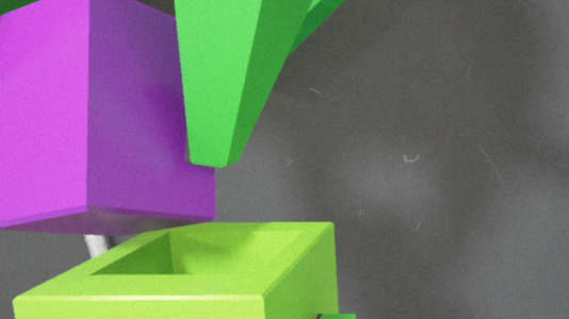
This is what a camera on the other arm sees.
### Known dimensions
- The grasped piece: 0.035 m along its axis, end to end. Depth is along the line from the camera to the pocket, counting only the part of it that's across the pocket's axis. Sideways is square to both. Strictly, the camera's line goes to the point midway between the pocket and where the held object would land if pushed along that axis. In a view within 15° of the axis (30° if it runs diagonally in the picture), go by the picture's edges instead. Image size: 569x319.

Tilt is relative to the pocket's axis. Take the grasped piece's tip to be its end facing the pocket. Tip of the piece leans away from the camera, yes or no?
No
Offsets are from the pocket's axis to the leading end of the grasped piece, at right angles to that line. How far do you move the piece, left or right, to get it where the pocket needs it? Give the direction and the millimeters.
15.0 mm right
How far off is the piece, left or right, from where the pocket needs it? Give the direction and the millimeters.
15.0 mm left
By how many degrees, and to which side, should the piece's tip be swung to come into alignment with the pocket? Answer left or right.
5 degrees, right
